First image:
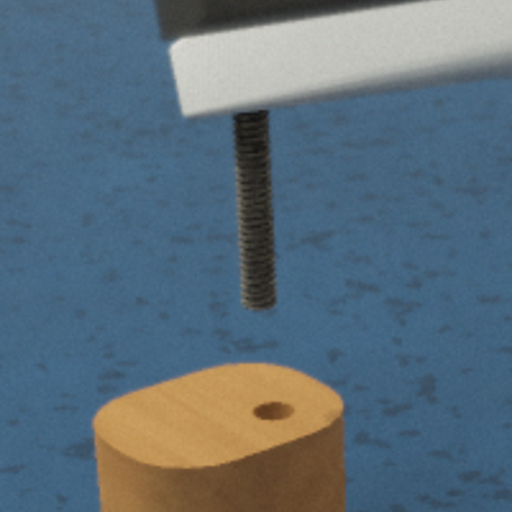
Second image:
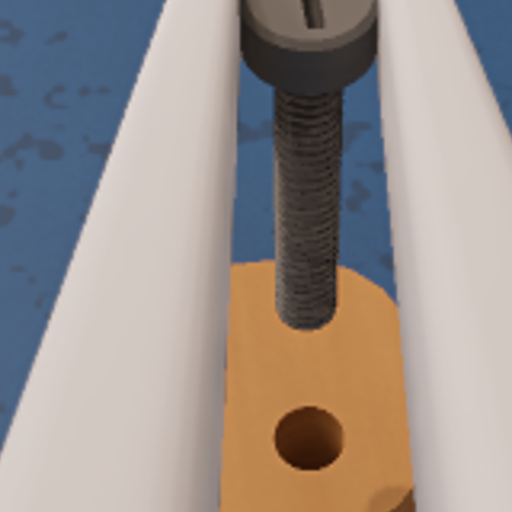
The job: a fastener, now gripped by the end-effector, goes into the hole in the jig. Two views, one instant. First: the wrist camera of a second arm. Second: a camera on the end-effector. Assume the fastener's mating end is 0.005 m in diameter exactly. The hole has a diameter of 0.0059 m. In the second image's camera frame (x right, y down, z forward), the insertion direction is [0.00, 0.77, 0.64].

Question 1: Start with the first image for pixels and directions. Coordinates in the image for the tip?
[259, 304]
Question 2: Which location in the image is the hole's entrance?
[273, 411]
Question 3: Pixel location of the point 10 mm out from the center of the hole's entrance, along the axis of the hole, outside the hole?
[271, 344]
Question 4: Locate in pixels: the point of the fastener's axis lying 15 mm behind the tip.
[254, 198]
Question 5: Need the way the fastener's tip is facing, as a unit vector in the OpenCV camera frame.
[0.02, 0.91, 0.42]
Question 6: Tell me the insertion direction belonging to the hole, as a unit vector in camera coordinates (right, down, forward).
[0.02, 0.91, 0.42]
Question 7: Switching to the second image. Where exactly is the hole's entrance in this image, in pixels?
[309, 438]
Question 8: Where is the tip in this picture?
[306, 306]
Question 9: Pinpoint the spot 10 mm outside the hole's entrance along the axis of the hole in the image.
[310, 369]
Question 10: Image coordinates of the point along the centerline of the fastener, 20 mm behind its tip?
[307, 141]
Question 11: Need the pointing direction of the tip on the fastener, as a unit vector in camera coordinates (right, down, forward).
[0.00, 0.77, 0.64]
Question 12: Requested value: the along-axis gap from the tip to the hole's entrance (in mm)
15.1
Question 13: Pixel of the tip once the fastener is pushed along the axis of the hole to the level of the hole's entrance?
[305, 413]
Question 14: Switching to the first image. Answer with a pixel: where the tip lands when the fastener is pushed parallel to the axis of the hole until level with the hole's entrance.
[264, 405]
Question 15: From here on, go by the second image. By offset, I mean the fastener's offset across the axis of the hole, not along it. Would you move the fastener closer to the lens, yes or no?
Yes
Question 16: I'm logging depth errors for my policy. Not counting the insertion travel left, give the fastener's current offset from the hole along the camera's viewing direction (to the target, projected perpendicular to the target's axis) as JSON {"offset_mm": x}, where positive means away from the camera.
{"offset_mm": 2.3}
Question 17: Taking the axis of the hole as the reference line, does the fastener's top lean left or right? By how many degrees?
0°
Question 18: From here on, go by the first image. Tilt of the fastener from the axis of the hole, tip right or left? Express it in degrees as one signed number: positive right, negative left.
0
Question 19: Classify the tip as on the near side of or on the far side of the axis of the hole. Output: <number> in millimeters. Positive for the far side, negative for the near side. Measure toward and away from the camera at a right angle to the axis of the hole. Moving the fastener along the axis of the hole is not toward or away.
1.9
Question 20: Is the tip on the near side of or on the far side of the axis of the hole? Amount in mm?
1.9 mm to the far side
